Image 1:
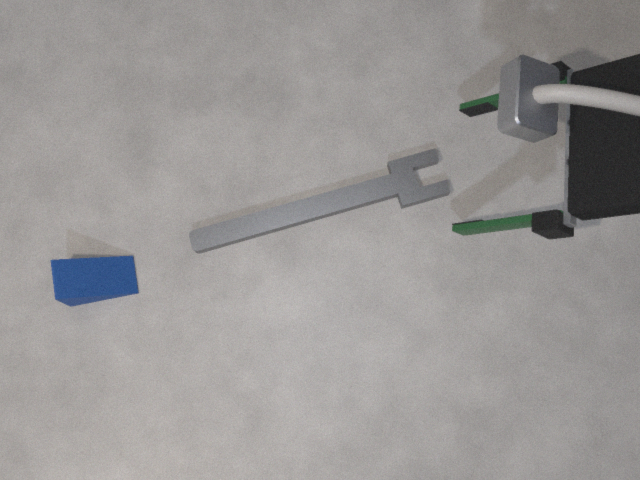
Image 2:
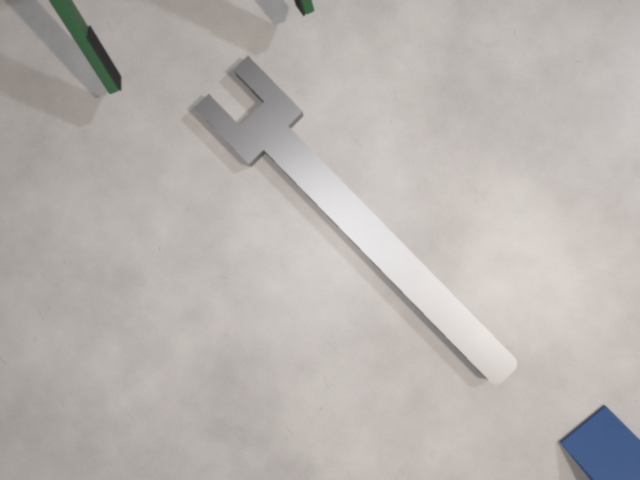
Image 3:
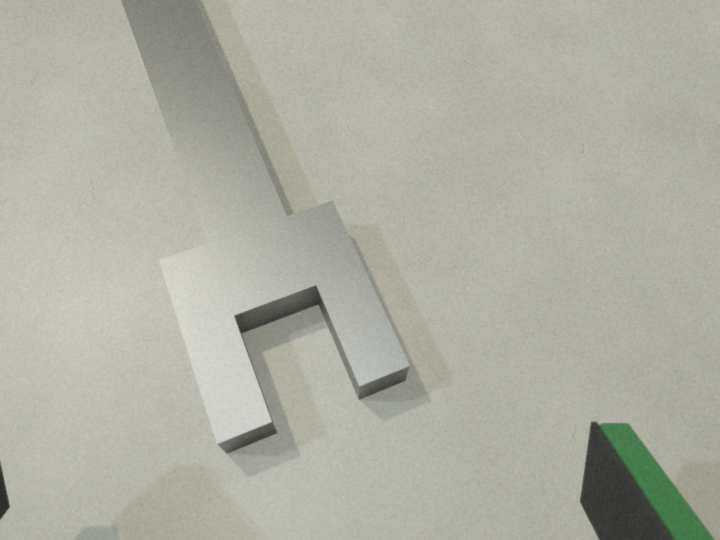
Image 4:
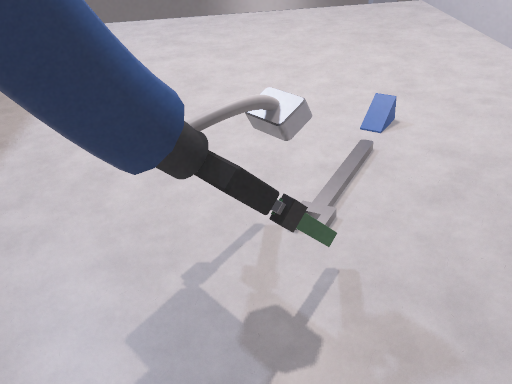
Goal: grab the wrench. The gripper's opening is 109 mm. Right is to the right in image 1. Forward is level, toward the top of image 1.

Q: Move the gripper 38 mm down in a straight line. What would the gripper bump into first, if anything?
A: The table
